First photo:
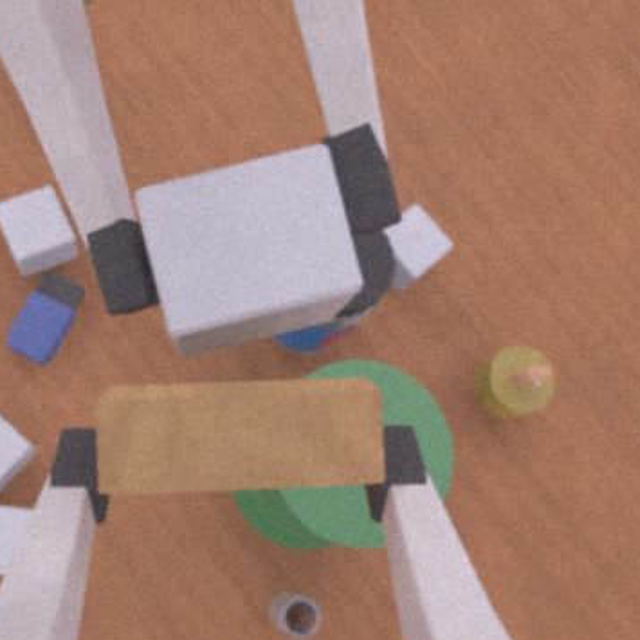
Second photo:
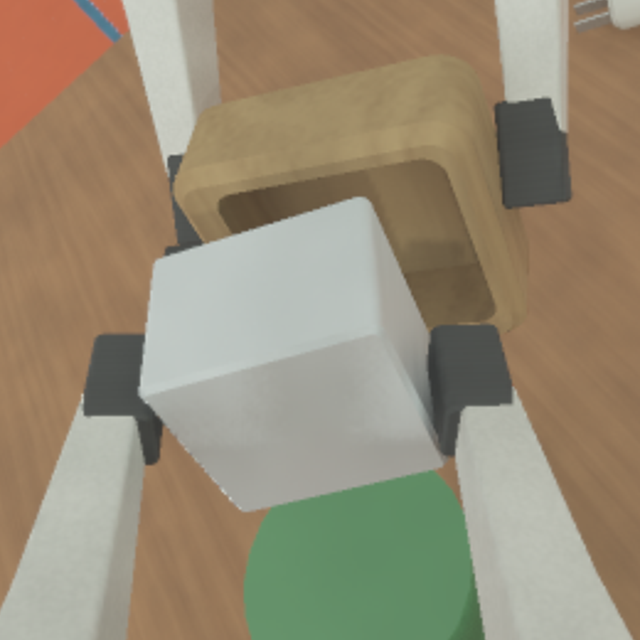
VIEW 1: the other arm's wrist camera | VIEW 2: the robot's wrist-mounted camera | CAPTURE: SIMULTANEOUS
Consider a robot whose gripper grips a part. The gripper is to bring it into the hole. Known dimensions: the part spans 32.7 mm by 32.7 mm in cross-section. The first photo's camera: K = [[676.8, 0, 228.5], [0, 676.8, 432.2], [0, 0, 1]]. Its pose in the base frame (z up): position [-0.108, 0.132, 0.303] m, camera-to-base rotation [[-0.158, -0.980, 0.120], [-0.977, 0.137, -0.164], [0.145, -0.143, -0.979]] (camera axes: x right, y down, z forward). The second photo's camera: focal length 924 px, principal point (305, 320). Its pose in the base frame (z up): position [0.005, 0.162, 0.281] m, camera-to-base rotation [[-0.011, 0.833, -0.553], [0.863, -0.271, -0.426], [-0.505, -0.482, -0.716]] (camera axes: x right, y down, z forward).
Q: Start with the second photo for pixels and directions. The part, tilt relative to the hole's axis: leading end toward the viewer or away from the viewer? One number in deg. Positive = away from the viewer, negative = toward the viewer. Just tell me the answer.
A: +5.3
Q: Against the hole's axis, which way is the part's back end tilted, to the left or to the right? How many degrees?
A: right, 10.8°
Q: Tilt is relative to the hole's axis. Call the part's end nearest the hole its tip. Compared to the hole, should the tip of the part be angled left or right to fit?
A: Right.
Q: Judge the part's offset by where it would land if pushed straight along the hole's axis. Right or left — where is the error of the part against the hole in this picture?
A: Left
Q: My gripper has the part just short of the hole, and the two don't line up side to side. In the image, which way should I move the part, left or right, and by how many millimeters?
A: Right, 8.3 mm
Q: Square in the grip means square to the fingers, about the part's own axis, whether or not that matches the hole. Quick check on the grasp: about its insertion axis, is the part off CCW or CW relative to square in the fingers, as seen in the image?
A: CCW
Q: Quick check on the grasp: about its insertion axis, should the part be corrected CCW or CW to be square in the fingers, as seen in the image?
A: CW
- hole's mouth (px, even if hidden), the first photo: (226, 389)
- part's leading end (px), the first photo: (261, 328)
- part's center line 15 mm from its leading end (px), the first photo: (241, 249)
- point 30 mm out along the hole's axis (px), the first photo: (220, 233)
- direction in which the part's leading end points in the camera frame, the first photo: [0.25, 0.97, 0.00]
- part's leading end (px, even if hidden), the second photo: (297, 299)
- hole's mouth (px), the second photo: (360, 261)
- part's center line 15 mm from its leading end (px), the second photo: (300, 377)
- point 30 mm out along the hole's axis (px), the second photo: (332, 420)
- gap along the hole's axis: 10.9 mm
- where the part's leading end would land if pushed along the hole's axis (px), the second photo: (309, 247)
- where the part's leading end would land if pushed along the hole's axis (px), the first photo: (264, 386)
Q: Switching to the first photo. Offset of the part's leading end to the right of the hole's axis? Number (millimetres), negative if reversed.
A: +7.1
